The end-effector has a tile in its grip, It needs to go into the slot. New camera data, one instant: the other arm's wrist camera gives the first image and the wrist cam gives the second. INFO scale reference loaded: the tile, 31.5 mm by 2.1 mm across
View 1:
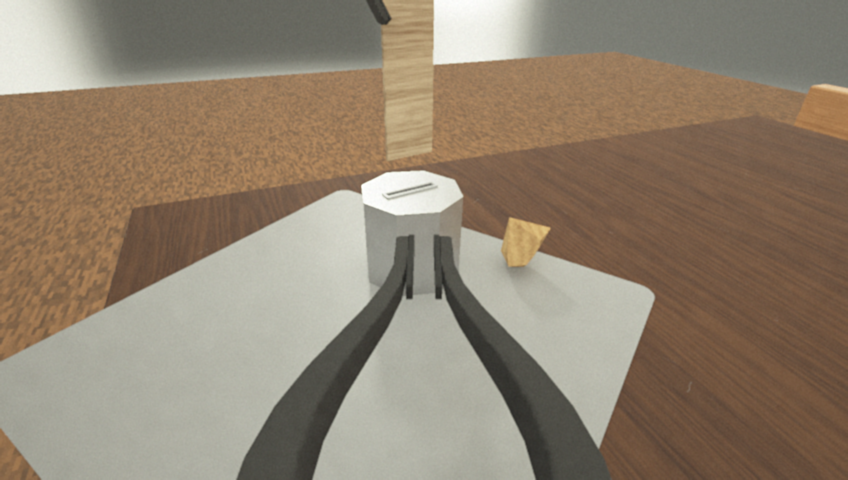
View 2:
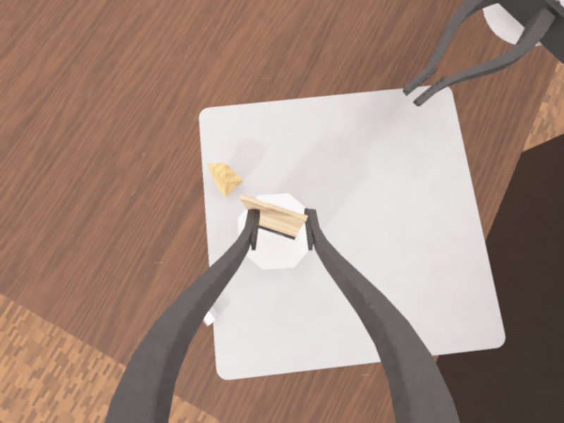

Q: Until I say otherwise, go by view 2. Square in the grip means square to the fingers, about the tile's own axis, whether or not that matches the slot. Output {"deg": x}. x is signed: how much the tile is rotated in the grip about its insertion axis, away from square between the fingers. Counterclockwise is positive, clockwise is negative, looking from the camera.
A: {"deg": -19}
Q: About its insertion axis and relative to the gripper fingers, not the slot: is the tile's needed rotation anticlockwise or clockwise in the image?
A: anticlockwise
